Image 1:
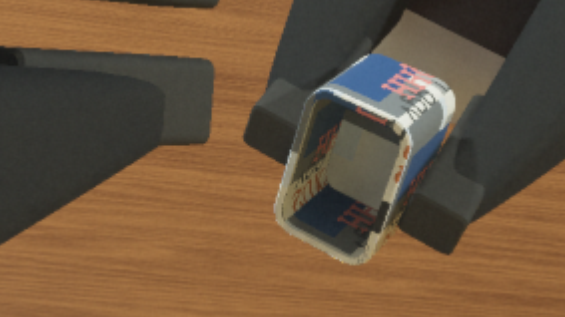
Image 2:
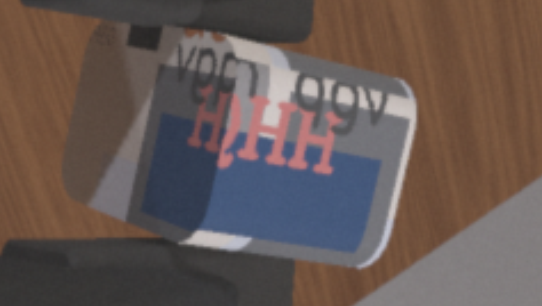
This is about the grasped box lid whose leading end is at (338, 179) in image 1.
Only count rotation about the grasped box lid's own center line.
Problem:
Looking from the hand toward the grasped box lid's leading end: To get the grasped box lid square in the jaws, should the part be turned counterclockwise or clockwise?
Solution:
Counterclockwise
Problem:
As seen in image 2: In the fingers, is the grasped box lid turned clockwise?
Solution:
Yes
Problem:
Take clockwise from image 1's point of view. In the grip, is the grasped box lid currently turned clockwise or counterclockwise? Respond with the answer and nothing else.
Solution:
Counterclockwise
